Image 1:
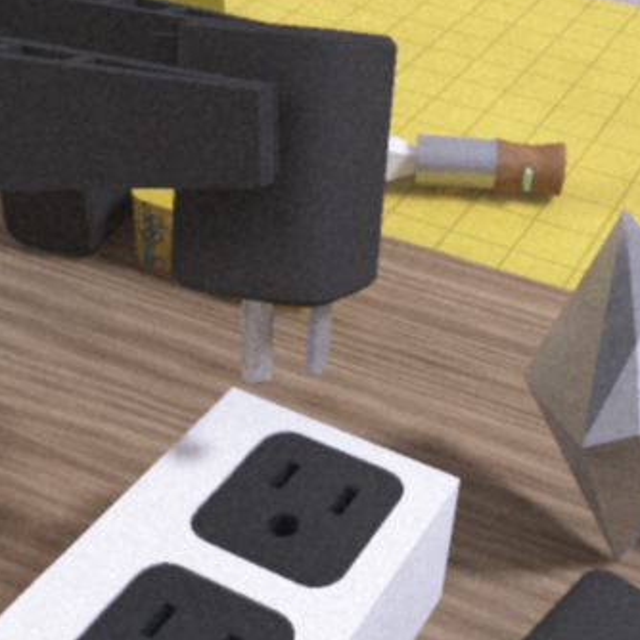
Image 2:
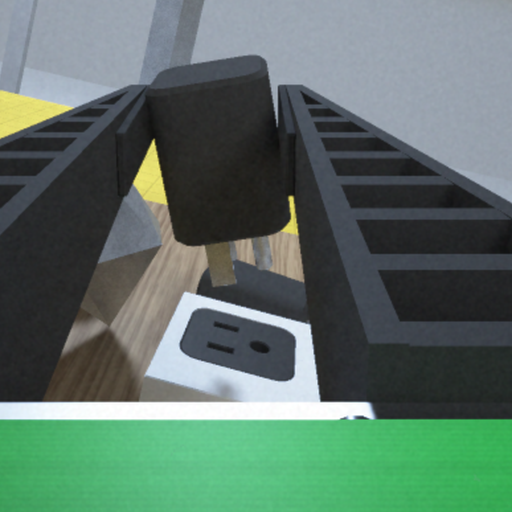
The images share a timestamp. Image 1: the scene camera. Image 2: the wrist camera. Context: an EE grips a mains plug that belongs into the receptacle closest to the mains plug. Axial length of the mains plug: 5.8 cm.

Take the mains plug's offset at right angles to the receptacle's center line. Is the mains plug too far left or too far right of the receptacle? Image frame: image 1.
left
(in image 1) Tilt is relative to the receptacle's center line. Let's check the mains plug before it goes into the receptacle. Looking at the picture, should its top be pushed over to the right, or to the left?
Left
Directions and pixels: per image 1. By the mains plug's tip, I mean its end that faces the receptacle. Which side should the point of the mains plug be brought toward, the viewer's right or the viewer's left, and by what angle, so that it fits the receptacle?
The viewer's right, 3°
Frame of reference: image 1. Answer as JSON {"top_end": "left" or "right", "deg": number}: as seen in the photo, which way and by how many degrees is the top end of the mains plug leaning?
{"top_end": "right", "deg": 3}
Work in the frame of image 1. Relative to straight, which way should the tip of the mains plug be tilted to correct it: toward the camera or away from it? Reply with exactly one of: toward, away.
away
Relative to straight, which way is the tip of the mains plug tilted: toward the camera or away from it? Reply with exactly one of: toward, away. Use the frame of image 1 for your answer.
toward
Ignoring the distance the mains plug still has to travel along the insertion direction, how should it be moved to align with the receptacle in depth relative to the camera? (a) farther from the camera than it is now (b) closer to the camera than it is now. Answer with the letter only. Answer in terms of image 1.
b
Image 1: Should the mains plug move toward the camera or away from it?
toward
